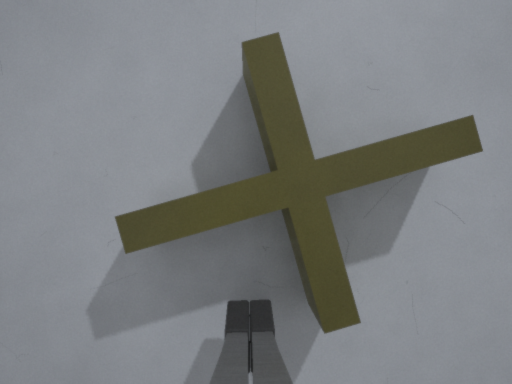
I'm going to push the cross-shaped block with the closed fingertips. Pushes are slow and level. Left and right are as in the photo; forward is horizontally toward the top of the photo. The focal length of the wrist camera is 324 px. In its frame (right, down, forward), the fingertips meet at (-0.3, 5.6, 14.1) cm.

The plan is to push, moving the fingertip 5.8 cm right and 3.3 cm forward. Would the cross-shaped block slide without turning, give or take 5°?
No

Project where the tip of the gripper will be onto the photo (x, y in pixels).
(381, 244)

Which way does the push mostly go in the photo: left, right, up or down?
right

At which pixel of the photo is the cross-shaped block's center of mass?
(295, 184)
